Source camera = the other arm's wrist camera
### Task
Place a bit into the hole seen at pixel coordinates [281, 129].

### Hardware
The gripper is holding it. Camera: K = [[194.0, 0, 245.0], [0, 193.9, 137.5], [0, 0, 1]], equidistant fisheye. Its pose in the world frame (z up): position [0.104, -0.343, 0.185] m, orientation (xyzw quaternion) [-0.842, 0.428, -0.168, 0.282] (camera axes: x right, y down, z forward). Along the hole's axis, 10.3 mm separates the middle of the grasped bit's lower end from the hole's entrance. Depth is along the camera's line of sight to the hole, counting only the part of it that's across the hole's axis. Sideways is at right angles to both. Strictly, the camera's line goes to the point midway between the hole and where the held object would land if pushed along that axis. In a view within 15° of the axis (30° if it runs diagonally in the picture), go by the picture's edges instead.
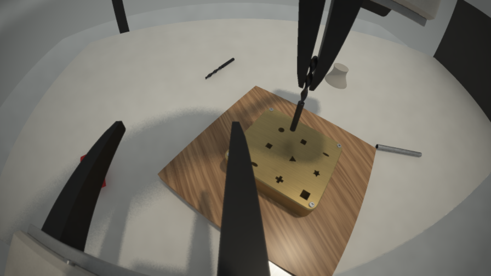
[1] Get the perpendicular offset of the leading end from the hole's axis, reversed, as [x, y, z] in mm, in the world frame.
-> [2.0, 11.6, 0.0]
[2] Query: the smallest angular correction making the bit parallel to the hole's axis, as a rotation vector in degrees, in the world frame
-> [0, 0, 0]
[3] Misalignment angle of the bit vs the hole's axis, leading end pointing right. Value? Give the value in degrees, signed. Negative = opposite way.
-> 0
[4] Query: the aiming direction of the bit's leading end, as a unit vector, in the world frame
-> [0.00, 0.00, -1.00]
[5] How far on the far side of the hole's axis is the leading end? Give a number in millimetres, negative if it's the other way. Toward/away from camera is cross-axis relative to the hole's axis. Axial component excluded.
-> -4.8
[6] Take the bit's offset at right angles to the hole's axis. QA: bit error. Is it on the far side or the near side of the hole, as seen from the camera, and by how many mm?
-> Near side, 4.8 mm
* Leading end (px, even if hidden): x=292, y=129
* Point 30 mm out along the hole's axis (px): x=287, y=109
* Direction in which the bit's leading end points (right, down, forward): [-0.04, 0.62, 0.78]
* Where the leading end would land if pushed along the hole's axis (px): x=290, y=136
